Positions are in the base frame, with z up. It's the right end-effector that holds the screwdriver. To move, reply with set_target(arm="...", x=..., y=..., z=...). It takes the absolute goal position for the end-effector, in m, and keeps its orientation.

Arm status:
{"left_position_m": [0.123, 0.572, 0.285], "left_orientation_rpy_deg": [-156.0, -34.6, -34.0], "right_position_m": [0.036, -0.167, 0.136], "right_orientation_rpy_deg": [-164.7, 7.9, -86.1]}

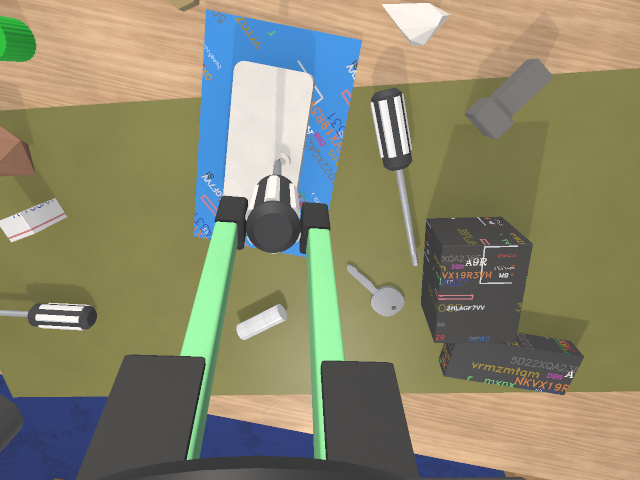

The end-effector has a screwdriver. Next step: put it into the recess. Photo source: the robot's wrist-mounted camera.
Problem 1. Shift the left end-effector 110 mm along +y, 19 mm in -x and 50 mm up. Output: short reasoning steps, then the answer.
Now at [0.123, 0.572, 0.285]
Move by [-0.019, 0.110, 0.050]
x: 0.123 - 0.019 = 0.104
y: 0.572 + 0.110 = 0.682
z: 0.285 + 0.050 = 0.335
Answer: set_target(arm="left", x=0.104, y=0.682, z=0.335)
